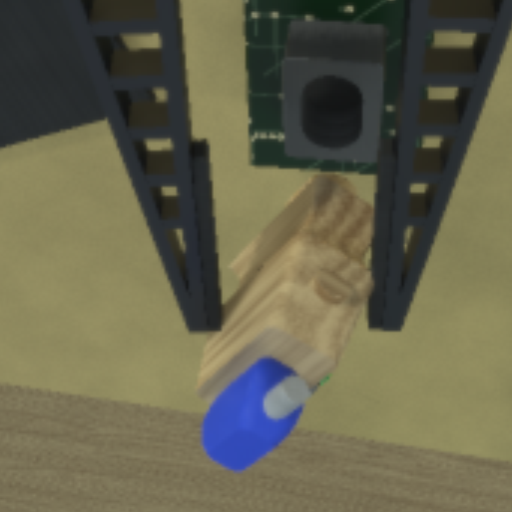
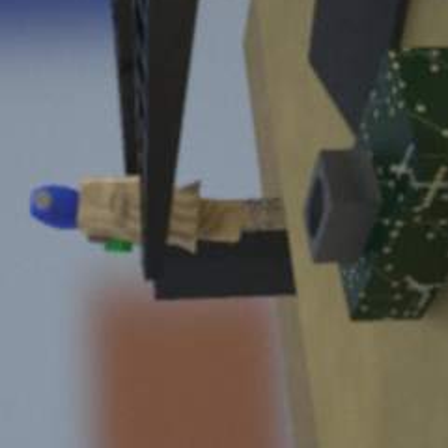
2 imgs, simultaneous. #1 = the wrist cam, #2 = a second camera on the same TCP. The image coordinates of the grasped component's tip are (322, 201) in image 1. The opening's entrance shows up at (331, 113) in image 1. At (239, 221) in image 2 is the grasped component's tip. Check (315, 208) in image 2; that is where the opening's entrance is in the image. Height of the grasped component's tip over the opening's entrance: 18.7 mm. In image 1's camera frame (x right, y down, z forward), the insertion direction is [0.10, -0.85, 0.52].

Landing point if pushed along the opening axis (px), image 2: (312, 219)
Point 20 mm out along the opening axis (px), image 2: (235, 211)
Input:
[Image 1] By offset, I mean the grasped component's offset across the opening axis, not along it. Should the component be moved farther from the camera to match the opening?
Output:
No
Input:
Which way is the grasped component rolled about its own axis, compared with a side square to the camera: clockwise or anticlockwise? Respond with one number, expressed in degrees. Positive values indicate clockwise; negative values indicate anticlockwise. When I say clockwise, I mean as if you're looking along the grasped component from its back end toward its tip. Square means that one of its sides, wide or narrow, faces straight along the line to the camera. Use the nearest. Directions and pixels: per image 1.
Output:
20
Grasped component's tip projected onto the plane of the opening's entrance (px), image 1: (332, 129)
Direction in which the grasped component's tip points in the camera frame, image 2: [1.00, 0.08, -0.05]
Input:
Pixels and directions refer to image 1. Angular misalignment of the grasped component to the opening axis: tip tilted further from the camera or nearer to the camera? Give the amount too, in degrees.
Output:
Nearer, 1°
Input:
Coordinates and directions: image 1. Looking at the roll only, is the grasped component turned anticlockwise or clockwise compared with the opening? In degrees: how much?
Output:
Clockwise, 32°
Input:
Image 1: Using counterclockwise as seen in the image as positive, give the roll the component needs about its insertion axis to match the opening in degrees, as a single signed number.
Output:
32
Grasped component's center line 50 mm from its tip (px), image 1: (244, 437)
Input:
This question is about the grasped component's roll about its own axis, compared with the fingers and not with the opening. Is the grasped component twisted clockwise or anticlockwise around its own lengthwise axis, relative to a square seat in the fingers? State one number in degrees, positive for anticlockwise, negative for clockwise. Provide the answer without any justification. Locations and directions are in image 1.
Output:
-32
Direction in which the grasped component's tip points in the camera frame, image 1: [0.24, -0.83, 0.50]
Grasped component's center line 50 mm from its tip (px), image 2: (45, 207)
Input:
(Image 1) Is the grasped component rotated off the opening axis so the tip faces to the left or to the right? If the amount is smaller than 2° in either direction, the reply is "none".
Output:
Right
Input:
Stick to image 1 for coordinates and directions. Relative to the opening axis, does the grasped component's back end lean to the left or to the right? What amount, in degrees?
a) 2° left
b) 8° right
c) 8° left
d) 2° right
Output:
c
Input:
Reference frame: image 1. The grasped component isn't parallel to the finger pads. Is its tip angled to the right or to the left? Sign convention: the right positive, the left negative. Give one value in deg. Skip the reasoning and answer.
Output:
15
